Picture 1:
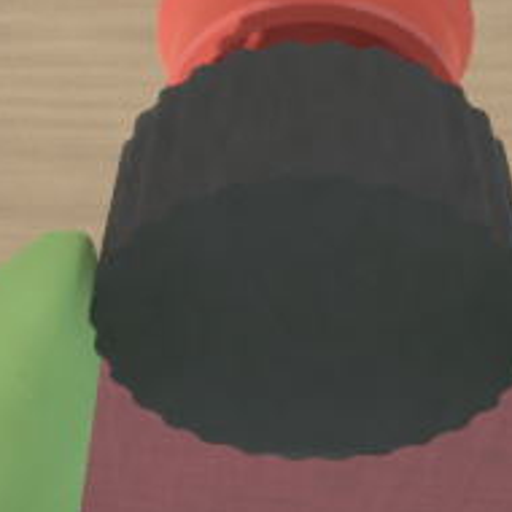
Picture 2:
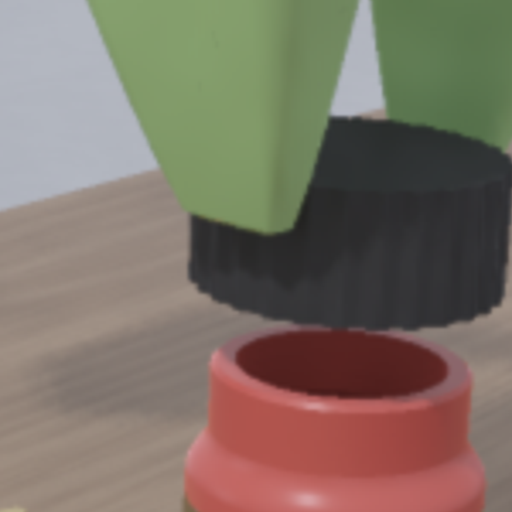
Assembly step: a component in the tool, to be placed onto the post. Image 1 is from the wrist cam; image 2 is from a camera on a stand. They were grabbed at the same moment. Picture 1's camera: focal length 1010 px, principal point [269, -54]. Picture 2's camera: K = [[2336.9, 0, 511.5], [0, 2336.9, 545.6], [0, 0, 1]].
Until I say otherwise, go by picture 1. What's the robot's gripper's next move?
It's lined up and straight, so guide it straight on.
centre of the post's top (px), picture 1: [313, 120]
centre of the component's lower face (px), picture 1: [312, 192]
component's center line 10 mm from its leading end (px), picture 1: [313, 271]
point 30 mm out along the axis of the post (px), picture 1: [312, 356]
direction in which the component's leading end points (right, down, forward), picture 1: [0.03, -0.55, 0.84]
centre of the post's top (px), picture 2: [342, 362]
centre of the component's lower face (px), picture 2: [347, 282]
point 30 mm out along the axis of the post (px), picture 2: [355, 133]
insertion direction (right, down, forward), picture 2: [-0.08, 0.92, 0.39]
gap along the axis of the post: 10.8 mm
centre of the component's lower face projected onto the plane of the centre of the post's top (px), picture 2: [342, 363]
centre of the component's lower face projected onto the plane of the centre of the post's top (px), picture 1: [313, 120]
